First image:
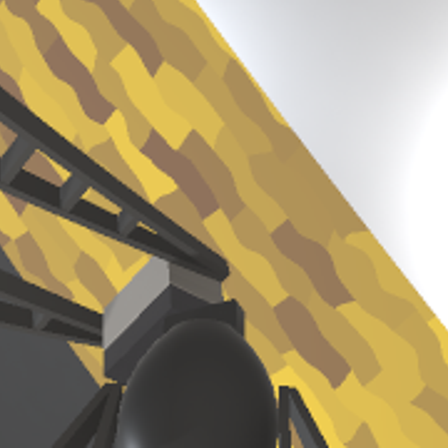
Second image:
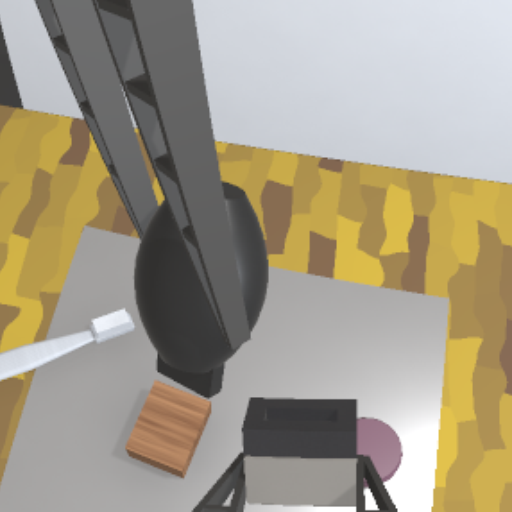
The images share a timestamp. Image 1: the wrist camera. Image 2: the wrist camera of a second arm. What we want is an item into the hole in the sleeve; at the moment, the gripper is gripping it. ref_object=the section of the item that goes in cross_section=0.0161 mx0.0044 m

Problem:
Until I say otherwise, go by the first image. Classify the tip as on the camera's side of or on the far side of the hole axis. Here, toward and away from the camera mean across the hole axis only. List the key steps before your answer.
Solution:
The first image: tip at (204, 313), hole at (164, 356)
The second image: tip at (187, 382), hole at (301, 414)
Let g be the gap along the axis, d the offset away from the first image's camera, and s the offset to the right in the first image
s ≈ 9.3 mm
In the first image it looks -8.5 mm out along the axis: 0.72 g + 0.69 d - 0.02 s = -8.5
In the second image it looks -26.2 mm across the axis (right is positive): 0.82 d - 0.57 s = -26.2
Solving: g = 12.9 mm, d = -25.5 mm
=> Camera's side
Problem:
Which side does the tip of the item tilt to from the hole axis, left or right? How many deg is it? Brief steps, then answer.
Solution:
Tip at (204, 313)
30 mm back along its center line: (197, 435)
If it were straight, that would be at (216, 422)
The difference has a component of 20.1 px left
At about 5.5 px/mm, that's 20.1 / 5.5 = 3.7 mm
Its rear end leans asin(3.7 / 30) = 7° that way, so its tip points right
=> Right, 7 degrees
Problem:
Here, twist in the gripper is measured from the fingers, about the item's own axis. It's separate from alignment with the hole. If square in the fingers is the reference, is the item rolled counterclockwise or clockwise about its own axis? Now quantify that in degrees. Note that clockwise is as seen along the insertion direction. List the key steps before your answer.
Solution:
Across its tip, its midline runs from (171, 321) to (239, 304)
Square in the fingers, that would run from (167, 312) to (242, 313)
So it's rolled about 24° counterclockwise
=> Counterclockwise, 24 degrees
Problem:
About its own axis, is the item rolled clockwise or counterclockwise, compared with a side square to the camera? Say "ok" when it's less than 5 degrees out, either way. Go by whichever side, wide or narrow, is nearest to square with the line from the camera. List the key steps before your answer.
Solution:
Across its tip, its midline runs from (171, 321) to (239, 304)
Square to the camera, that would run from (167, 310) to (242, 315)
So it's rolled about 28° counterclockwise
=> Counterclockwise
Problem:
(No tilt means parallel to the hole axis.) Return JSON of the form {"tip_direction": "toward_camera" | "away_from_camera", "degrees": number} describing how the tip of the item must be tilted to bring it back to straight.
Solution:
{"tip_direction": "away_from_camera", "degrees": 7}
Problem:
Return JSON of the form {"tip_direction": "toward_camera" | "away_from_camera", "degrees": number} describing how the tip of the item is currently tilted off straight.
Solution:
{"tip_direction": "toward_camera", "degrees": 7}
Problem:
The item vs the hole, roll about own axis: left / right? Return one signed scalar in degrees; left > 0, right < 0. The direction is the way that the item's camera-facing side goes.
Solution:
-28
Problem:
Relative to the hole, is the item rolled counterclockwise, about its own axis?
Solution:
No
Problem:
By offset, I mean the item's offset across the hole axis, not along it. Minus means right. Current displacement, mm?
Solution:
-9.3 mm
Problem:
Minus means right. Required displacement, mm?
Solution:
9.3 mm
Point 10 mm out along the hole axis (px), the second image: (300, 379)
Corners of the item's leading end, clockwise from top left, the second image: (157, 371), (168, 366), (219, 392), (208, 399)
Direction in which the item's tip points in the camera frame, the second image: [-0.17, 0.98, 0.13]
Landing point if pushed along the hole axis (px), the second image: (191, 428)
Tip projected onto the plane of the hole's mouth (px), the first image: (200, 272)
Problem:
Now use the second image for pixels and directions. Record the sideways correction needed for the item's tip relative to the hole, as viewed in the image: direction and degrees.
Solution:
Right, 10°
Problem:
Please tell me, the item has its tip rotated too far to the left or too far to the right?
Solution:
Too far to the left.
